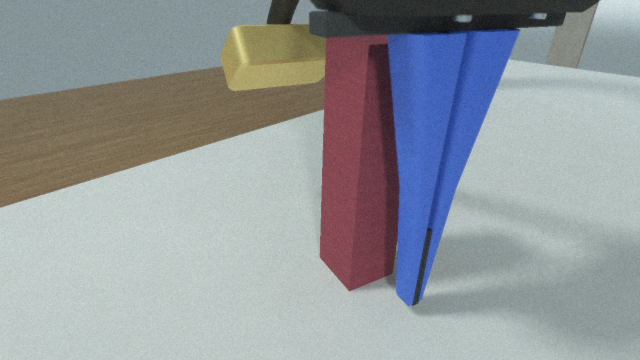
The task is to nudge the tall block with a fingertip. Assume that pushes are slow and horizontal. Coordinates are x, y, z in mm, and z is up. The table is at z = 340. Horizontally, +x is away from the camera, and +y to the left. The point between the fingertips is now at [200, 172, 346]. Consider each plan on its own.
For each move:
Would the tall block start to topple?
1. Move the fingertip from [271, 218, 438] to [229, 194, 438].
Yes.
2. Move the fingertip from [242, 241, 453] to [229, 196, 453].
Yes.
